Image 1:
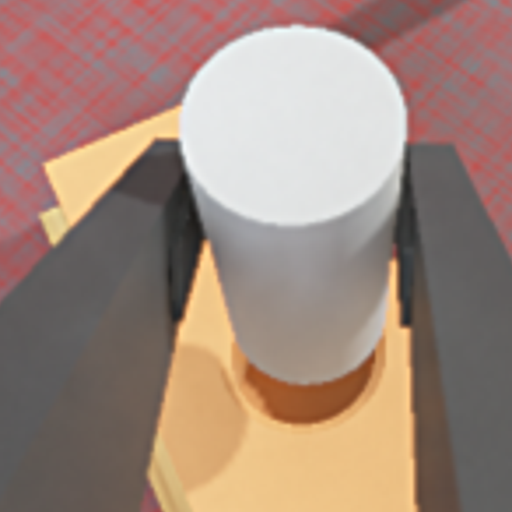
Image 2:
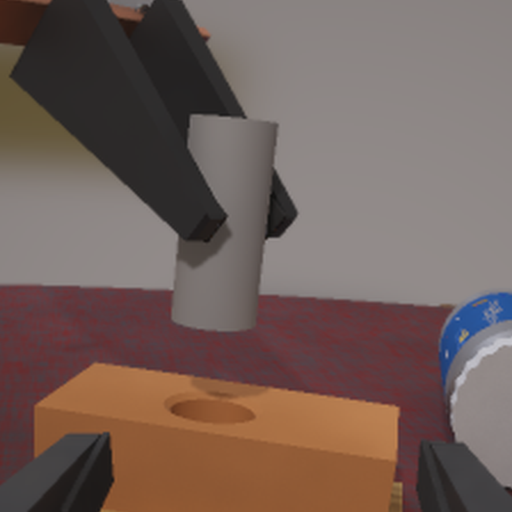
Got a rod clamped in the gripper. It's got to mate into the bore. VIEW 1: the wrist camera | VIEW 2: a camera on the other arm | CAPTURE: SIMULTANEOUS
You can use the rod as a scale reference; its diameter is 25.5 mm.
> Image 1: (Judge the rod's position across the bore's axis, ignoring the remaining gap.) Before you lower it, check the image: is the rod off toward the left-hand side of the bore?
No
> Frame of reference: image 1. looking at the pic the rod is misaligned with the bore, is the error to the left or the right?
to the right
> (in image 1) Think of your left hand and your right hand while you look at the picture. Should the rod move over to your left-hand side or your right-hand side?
It should move over to the left-hand side.
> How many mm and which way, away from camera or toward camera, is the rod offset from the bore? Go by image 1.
1.7 mm toward the camera.
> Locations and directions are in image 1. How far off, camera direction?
1.7 mm too close to the camera.
